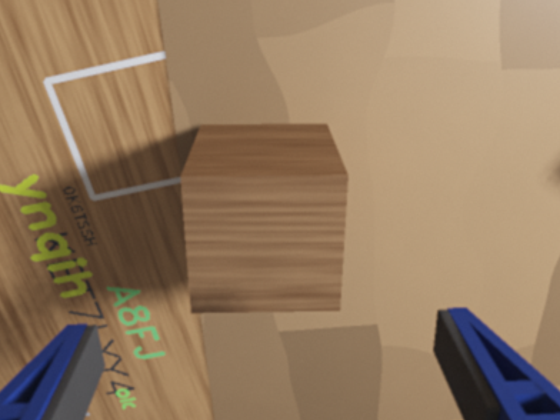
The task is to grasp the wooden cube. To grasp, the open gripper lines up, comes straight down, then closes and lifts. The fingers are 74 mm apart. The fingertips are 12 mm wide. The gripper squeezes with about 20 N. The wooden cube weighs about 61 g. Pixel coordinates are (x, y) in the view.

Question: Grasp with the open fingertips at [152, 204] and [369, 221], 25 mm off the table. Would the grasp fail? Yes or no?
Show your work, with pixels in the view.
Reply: Way in: clear.
The fingers overlap it by 22 mm from their tips.
Width at the pads: 47 mm
Once gripped, the pads press on it about 5° from head-on.
Weight: about 61 g
Center of mass: [265, 210], 1 mm horizontally from the middle of where it's gripped
The pads can hold that.
Answer: No
